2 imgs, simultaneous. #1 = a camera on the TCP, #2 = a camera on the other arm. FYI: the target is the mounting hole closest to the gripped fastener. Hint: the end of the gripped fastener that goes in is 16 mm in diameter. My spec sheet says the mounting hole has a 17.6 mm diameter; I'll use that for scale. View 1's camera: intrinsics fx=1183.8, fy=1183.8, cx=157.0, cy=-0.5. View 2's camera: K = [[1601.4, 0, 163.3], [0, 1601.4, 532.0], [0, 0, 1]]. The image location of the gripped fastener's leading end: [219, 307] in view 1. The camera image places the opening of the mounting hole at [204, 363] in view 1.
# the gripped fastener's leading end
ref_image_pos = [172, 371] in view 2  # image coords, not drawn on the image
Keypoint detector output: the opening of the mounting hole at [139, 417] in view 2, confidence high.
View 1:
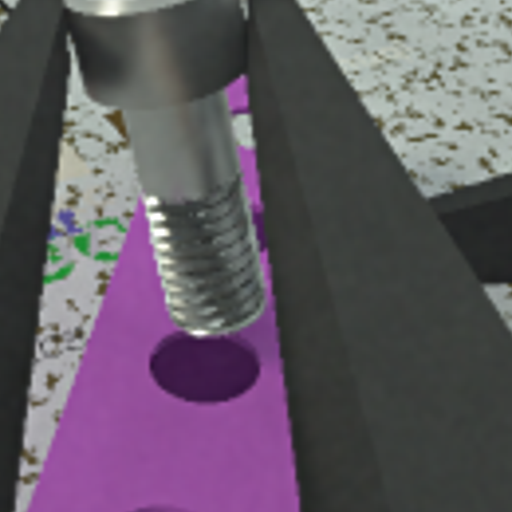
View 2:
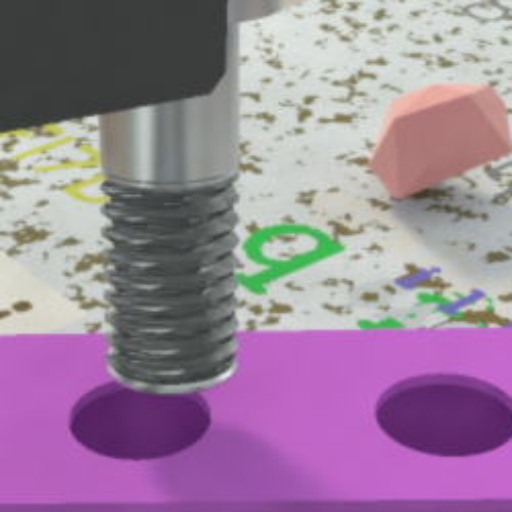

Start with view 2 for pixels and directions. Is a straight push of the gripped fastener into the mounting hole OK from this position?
Not yet. Tilt the gripped fastener's top 12° closer to the camera, pivoting on its leading end. Move the gripped fastener 4 mm left and 2 mm farther from the camera. Then push it straight in.
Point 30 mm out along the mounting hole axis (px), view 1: [208, 201]
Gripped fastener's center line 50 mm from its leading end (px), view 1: [156, 17]
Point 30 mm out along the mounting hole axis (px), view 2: [127, 195]
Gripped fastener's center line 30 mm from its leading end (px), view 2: [168, 117]
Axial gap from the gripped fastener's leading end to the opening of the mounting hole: 8 mm
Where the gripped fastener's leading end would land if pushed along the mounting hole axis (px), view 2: [174, 424]
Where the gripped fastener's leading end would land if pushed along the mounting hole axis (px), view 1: [218, 346]
